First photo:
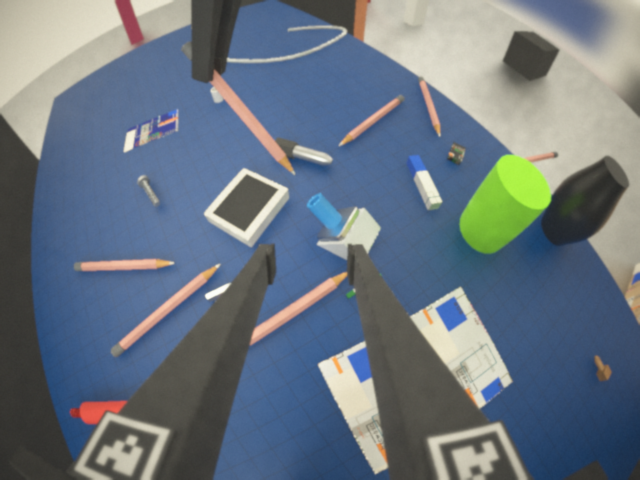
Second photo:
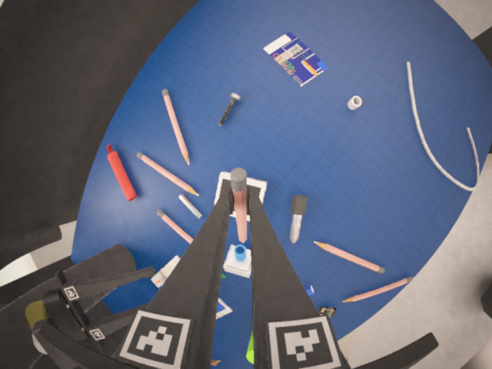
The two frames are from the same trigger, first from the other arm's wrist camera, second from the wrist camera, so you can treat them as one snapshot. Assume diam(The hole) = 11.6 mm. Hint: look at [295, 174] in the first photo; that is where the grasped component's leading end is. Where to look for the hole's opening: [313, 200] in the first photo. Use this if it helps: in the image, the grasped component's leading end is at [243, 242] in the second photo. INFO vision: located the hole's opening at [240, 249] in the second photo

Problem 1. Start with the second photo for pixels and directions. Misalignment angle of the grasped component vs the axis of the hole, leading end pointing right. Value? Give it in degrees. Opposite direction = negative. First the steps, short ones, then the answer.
Leading end at [243, 242]
50 mm back along its center line: [242, 228]
If it were straight, that would be at [242, 223]
The difference has a component of 0.6 px left
At about 1.01 px/mm, that's 0.6 / 1.01 = 0.6 mm
Its tail end leans asin(0.6 / 50) = 1° that way, so its leading end points right
Answer: 1

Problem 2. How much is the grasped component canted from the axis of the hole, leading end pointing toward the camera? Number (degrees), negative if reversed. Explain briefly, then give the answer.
Leading end at [243, 242]
50 mm back along its center line: [242, 228]
If it were straight, that would be at [242, 223]
The difference has a component of 4.4 px toward the camera
At about 0.89 px/mm, that's 4.4 / 0.89 = 4.9 mm
Its tail end leans asin(4.9 / 50) = 6° that way, so its leading end points away from the camera
Answer: -6
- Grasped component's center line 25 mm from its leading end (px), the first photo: [276, 152]
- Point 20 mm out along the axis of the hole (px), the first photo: [298, 183]
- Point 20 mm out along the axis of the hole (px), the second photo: [239, 244]
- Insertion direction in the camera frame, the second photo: [0.00, 0.63, 0.77]
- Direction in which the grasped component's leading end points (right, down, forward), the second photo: [0.01, 0.56, 0.83]
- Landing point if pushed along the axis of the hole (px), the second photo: [243, 250]
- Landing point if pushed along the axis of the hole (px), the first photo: [315, 196]
